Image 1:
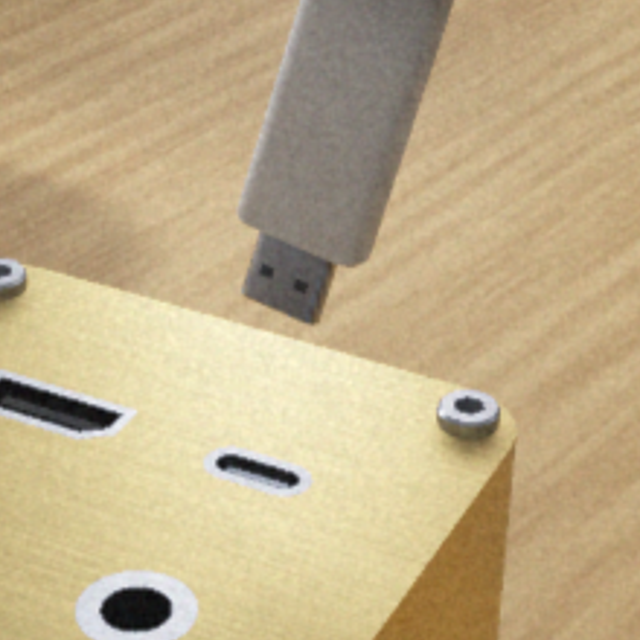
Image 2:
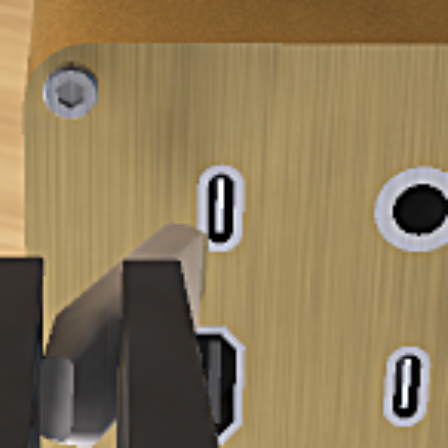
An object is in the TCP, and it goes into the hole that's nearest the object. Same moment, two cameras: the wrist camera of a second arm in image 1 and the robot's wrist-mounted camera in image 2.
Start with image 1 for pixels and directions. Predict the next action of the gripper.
Swing the object's tail end 16° to the left and 13° nearer to the camera, pivoting on its tip. Shift the object 1.9 mm to the left and 3.1 mm nearer to the camera. Then slide it straight in.
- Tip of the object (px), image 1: [279, 308]
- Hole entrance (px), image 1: [257, 471]
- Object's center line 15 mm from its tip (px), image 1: [326, 160]
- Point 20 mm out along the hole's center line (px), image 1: [259, 295]
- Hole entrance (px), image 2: [220, 208]
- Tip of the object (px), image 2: [196, 265]
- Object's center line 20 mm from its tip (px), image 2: [142, 316]
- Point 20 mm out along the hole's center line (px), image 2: [230, 281]
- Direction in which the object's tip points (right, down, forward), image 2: [0.30, -0.27, 0.92]
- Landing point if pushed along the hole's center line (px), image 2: [190, 206]
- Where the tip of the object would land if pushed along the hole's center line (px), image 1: [276, 453]
